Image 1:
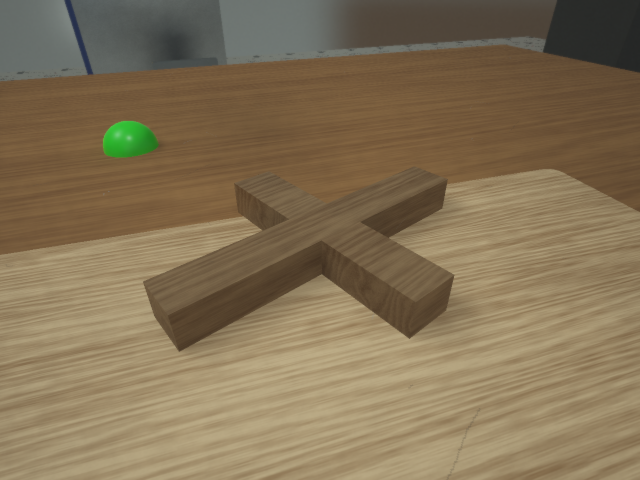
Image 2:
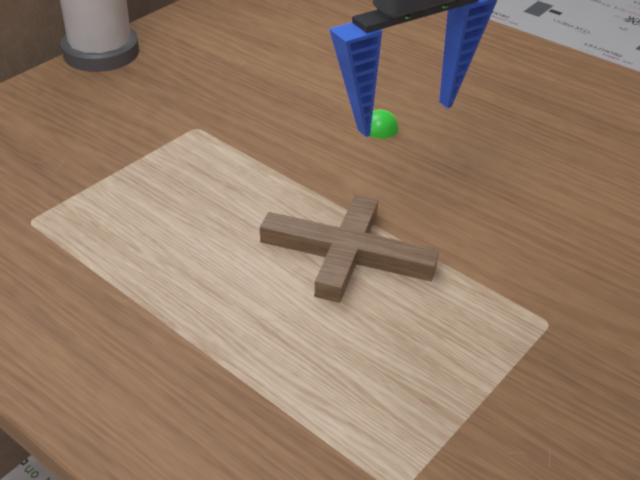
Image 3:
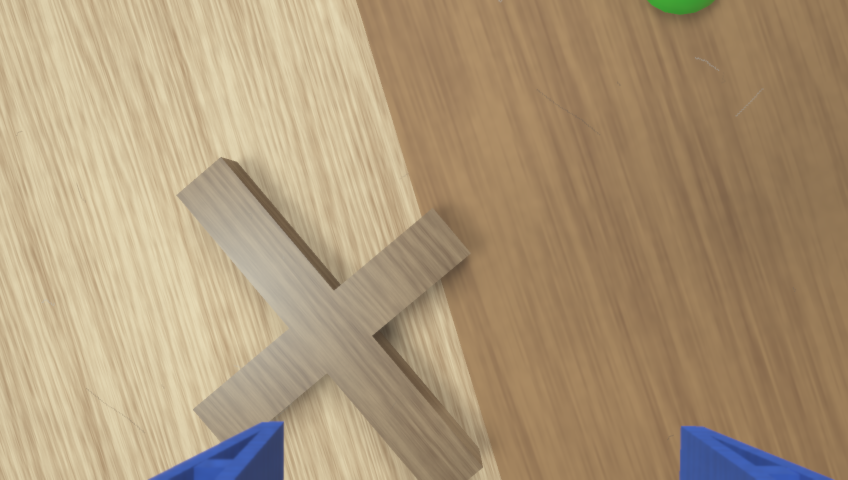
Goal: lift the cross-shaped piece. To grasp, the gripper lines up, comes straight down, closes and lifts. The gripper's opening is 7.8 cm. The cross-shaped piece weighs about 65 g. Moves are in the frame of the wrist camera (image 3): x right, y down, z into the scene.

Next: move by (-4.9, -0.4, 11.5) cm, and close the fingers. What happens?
It's held firmly, and lifts cleanly.
